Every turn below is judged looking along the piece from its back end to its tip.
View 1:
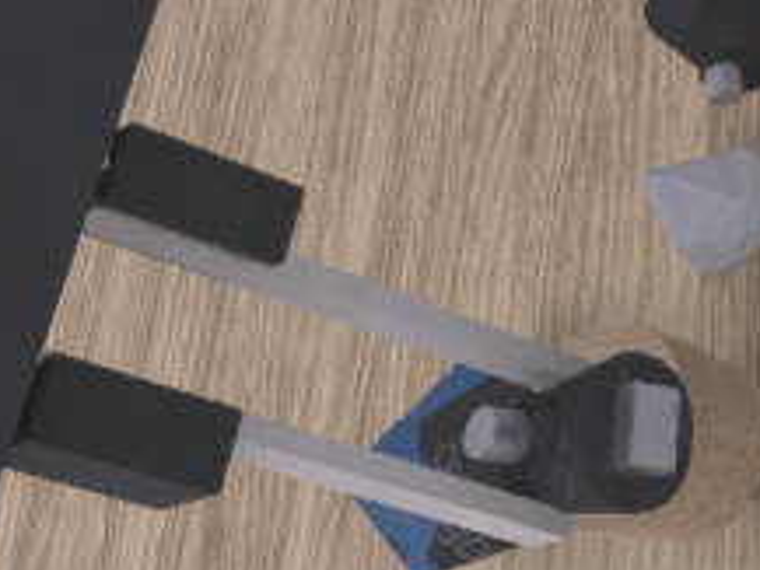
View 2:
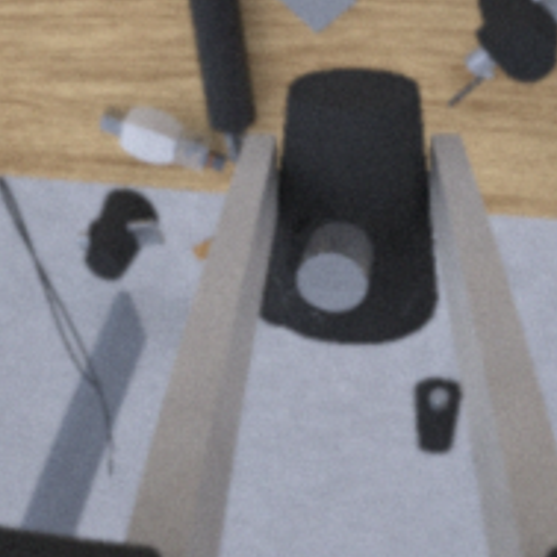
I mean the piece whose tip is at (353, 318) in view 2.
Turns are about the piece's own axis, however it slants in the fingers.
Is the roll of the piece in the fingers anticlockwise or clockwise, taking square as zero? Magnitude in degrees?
clockwise, 7.6 deg

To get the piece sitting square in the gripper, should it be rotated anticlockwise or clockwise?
anticlockwise
